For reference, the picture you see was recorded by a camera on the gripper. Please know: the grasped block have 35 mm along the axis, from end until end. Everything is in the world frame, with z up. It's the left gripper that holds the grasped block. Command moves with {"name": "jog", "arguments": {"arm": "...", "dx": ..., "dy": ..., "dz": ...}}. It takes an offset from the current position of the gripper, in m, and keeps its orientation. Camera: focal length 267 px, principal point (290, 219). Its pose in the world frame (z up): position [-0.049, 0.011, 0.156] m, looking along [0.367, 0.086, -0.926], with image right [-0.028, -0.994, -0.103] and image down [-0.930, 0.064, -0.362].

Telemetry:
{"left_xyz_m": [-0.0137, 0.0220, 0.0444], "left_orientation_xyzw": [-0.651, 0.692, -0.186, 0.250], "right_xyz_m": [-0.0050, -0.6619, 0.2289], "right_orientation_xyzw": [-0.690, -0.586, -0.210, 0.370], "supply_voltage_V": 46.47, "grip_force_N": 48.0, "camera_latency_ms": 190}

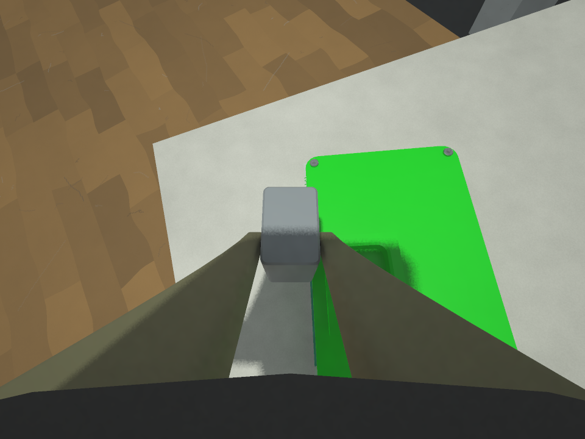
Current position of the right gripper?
[-0.0050, -0.6619, 0.2289]

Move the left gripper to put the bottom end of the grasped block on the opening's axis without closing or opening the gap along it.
{"name": "jog", "arguments": {"arm": "left", "dx": -0.0152, "dy": -0.0340, "dz": 0.0000}}
